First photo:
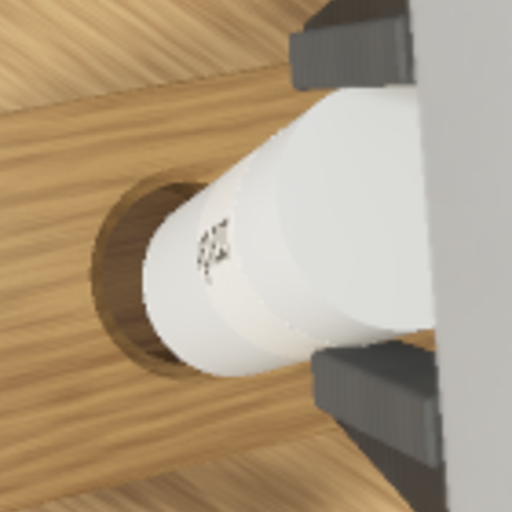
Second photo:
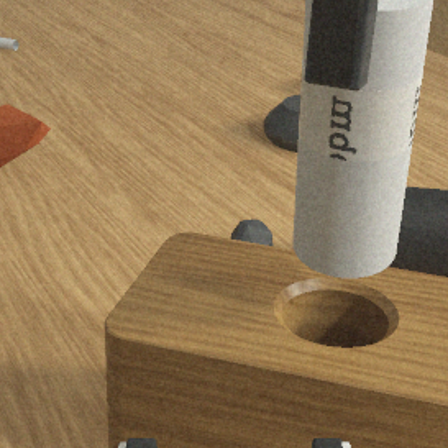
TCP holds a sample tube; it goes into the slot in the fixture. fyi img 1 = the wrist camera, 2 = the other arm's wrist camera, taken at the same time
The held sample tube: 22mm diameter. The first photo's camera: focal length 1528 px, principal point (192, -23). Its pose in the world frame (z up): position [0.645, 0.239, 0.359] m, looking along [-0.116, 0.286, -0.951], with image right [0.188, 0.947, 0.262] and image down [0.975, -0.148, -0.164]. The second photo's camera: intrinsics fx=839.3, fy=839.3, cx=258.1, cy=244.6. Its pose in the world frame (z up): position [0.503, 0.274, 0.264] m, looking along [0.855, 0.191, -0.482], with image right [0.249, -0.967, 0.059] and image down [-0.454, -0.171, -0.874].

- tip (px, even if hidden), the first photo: (229, 284)
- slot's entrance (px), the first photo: (194, 272)
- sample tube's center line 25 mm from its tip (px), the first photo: (289, 254)
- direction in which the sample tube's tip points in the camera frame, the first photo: [-0.23, 0.31, 0.92]
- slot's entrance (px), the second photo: (336, 310)
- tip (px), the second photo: (343, 249)
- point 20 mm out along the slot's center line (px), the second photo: (346, 230)
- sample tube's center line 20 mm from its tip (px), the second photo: (351, 169)
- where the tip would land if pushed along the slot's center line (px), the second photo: (336, 307)
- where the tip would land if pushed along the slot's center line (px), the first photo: (196, 281)
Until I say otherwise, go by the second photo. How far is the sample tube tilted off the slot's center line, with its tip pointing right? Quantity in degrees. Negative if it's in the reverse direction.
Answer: 1
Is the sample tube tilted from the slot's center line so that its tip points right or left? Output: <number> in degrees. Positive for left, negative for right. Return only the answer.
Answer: -1
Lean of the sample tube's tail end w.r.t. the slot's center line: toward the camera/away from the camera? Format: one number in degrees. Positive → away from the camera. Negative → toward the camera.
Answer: -9
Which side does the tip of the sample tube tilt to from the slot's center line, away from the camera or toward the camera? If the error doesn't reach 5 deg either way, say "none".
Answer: away
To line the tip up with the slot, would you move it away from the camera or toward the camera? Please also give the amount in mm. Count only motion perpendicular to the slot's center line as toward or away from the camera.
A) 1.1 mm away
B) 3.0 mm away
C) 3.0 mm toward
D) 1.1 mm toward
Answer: D
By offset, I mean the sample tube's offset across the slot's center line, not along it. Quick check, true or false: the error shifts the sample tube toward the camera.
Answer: False
